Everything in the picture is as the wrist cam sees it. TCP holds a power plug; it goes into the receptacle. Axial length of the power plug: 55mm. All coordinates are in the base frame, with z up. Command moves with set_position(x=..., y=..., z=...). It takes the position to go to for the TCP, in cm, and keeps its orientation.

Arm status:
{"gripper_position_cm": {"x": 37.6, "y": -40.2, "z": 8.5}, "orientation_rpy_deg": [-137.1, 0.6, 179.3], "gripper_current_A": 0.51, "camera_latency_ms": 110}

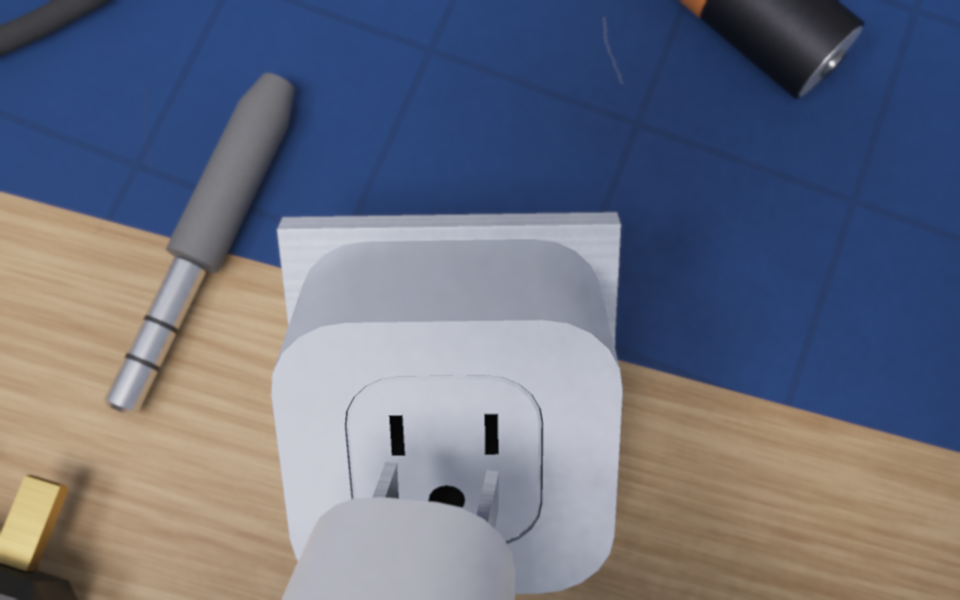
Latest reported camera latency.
110 ms
